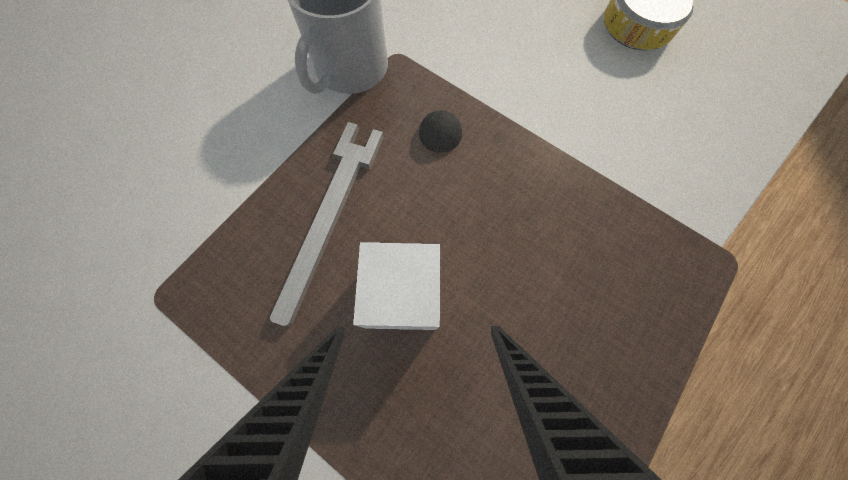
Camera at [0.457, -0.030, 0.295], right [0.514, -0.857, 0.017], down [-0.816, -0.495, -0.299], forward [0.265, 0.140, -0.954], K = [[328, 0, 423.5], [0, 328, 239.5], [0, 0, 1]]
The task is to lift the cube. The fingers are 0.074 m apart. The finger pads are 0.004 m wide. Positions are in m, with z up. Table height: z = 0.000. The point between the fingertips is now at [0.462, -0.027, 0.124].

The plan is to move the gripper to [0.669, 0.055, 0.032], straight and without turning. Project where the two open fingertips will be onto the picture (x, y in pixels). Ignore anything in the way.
[418, 99] and [494, 99]

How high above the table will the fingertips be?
0.032 m

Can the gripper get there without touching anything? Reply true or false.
true

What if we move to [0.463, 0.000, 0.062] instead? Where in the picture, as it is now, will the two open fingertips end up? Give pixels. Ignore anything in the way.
[332, 312] and [439, 311]

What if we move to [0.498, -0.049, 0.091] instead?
[418, 300] and [537, 299]

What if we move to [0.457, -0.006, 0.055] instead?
[337, 324] and [441, 323]

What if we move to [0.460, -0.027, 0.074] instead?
[358, 336] and [473, 335]
